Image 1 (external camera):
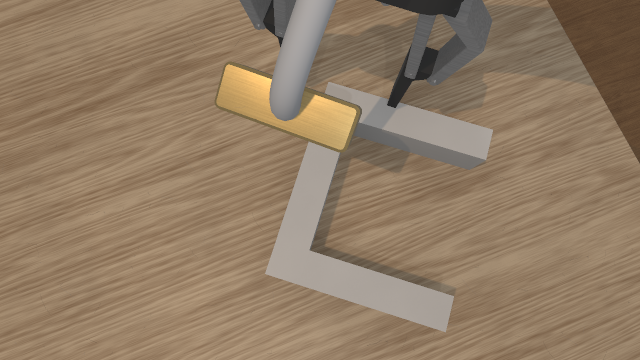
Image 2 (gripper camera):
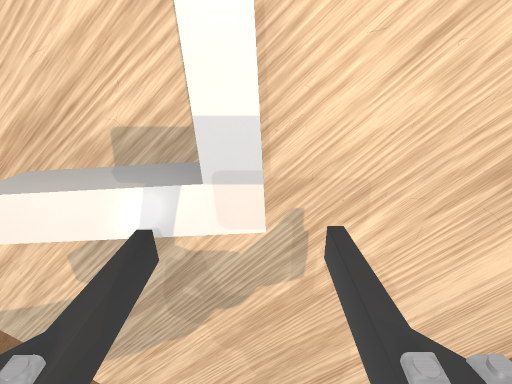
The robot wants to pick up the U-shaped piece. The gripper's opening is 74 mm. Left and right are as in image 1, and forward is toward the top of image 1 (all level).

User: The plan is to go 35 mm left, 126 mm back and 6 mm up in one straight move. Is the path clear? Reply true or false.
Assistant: true
